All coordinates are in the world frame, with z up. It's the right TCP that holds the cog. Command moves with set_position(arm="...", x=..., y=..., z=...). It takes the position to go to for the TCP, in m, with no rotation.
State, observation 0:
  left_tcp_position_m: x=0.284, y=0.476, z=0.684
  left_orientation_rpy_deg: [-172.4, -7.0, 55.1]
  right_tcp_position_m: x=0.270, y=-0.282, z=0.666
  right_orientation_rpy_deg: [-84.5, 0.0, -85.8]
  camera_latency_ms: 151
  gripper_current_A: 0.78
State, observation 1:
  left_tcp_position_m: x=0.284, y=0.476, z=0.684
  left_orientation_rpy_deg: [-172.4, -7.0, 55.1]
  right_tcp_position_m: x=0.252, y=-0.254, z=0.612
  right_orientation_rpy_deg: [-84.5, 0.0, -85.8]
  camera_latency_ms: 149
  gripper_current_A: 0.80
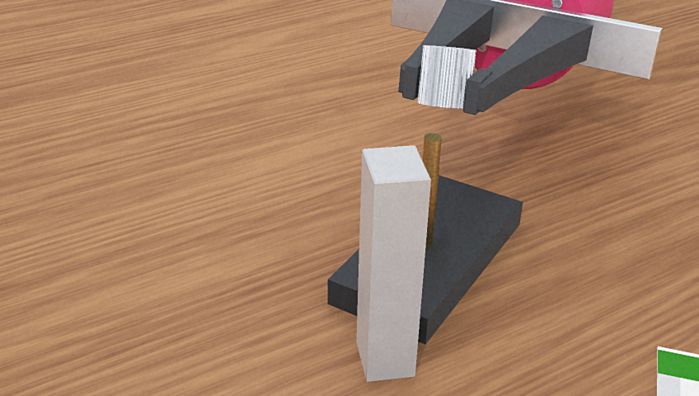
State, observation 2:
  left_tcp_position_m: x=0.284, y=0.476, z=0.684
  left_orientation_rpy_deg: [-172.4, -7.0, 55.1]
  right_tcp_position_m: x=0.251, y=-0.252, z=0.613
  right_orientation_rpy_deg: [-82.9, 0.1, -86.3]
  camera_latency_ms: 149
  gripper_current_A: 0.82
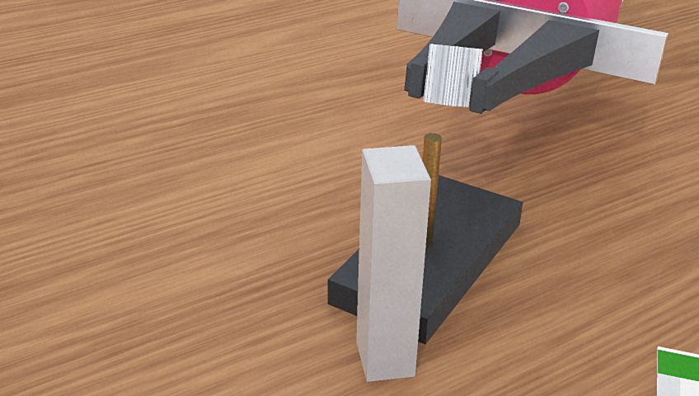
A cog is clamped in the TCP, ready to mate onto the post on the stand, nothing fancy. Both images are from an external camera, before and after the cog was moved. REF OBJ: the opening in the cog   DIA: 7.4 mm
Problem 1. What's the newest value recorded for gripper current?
0.82 A
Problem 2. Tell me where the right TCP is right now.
x=0.251, y=-0.252, z=0.613
